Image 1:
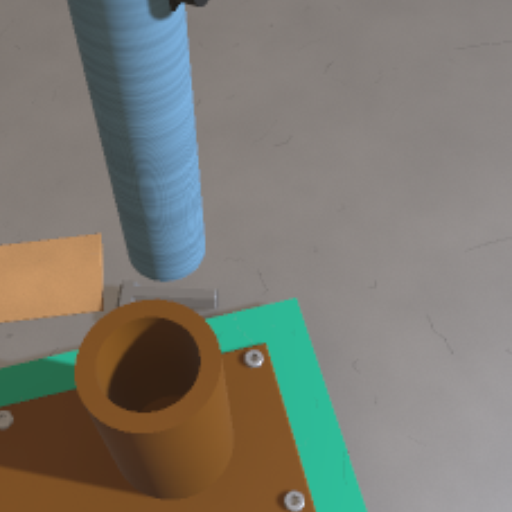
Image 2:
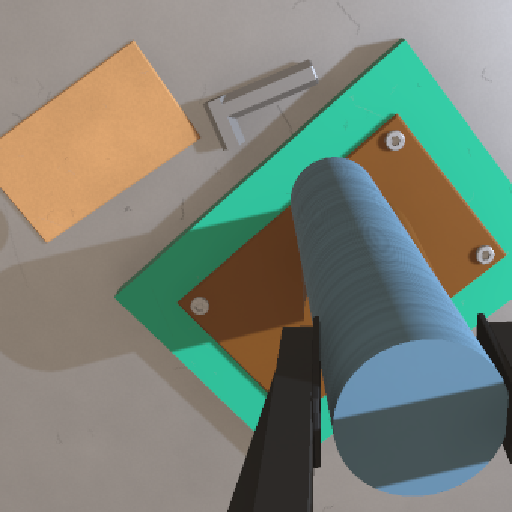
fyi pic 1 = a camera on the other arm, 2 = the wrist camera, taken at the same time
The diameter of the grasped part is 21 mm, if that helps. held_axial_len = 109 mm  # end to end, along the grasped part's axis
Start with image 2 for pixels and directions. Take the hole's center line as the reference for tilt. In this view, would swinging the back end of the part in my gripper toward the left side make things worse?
No
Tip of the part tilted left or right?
Left
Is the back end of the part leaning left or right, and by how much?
Right, 2°
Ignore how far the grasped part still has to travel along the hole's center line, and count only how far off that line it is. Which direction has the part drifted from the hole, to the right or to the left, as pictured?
It has drifted to the left.
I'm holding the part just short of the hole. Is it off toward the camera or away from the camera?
It's off toward the camera.
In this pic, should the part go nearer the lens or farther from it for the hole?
Farther
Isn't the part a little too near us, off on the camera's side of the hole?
Yes
